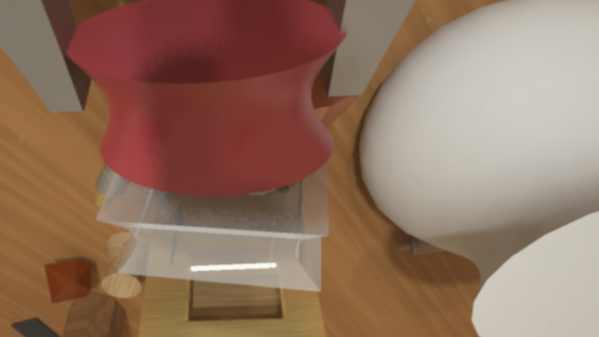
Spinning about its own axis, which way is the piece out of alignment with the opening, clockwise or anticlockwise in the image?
It's out clockwise.
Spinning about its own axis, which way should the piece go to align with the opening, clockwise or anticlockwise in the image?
It should go anticlockwise.
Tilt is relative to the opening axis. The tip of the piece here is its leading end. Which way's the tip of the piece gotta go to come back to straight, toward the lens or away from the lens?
Toward
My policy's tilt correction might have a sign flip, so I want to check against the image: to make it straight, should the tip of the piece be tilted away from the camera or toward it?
The tip should be tilted toward the camera.
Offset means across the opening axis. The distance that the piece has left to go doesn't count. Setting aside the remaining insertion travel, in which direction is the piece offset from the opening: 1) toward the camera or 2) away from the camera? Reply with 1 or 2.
2
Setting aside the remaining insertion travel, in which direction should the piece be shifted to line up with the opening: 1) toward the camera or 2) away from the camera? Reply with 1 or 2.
1
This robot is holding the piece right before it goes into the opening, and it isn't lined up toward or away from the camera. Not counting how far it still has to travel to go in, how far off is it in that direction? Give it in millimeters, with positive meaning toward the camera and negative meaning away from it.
-1.3 mm
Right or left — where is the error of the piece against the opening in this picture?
Left
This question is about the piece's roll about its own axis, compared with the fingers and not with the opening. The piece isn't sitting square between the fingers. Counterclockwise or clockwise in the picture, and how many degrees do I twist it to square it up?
Counterclockwise, 9°
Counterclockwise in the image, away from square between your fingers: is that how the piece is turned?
No
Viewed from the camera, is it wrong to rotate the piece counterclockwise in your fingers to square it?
No
